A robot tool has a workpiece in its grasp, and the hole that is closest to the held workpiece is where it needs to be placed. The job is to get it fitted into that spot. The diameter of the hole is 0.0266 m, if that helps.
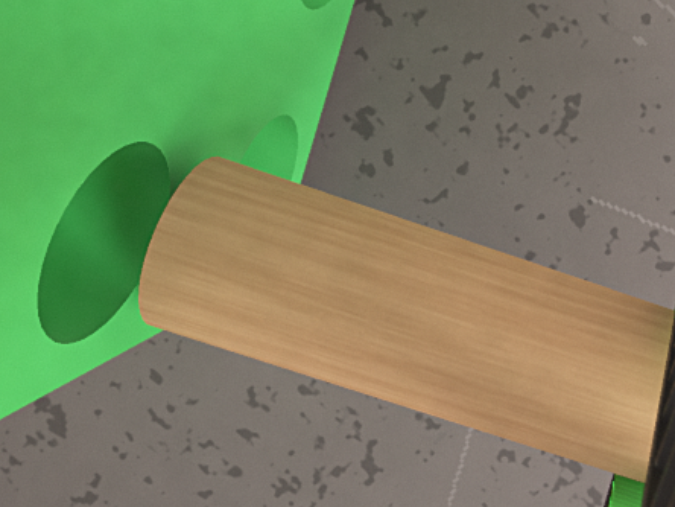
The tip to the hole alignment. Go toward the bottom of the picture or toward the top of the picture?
Down

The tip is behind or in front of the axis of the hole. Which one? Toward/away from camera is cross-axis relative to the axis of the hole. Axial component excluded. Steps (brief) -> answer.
Tip at (188, 240), hole at (109, 242)
Gap along the axis ≈ 5.1 mm
Pushed straight in, it lands at (151, 228)
Its miss has a component of 32.6 px away from the viewer
Scale that way ≈ 3.47 px/mm
Offset = 32.6 / 3.47 = 9.4 mm
Answer: Behind

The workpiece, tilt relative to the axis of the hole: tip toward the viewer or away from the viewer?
Toward
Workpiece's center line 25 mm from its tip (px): (369, 300)
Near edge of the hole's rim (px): (56, 225)
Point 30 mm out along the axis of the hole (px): (341, 321)
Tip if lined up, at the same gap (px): (149, 256)
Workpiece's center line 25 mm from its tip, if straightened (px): (367, 302)
